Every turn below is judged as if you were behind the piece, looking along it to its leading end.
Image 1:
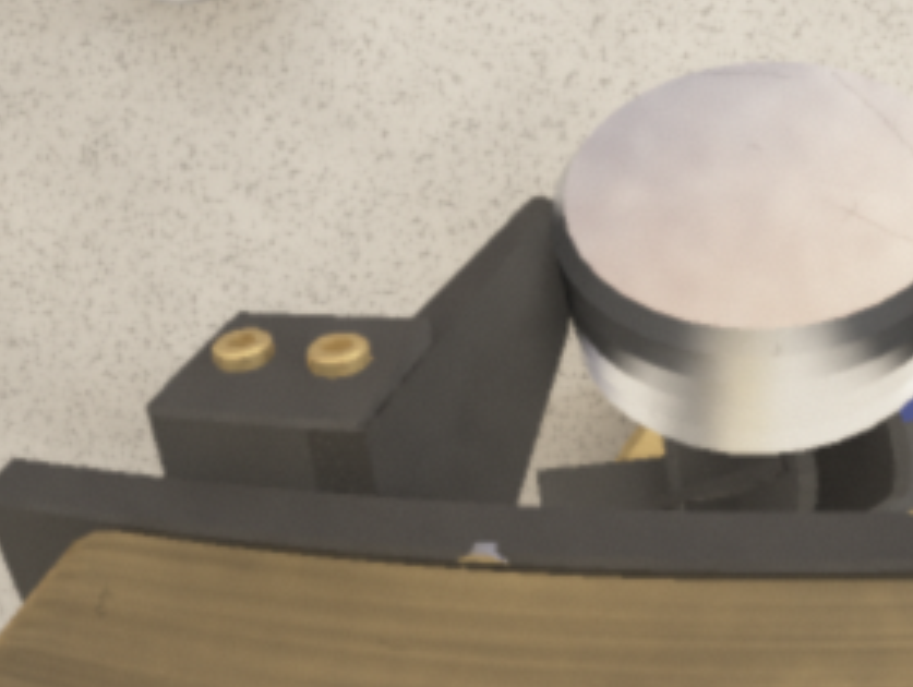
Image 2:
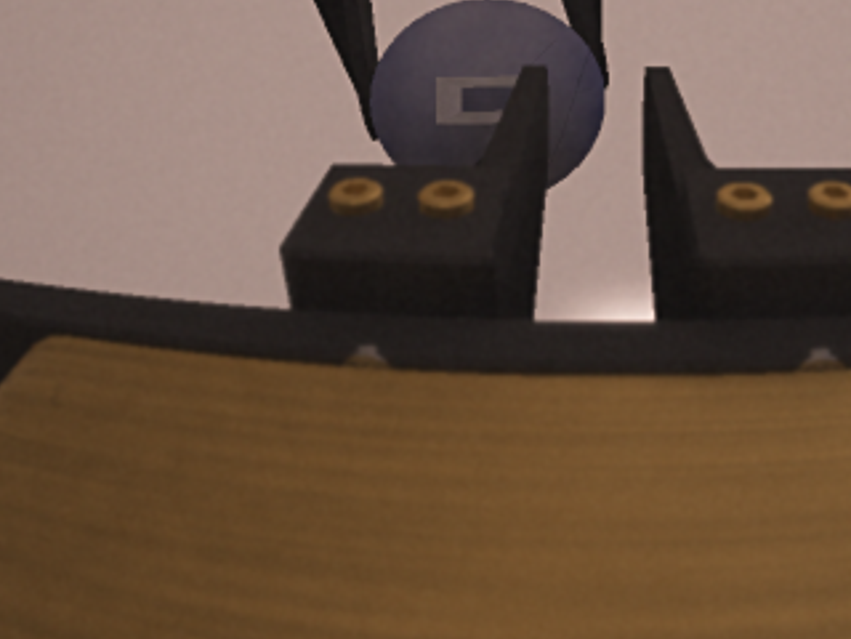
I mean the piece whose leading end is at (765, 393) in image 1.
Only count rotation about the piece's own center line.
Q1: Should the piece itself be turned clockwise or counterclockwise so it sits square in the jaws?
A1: clockwise

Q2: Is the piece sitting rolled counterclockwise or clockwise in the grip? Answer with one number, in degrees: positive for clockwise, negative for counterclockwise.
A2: -11
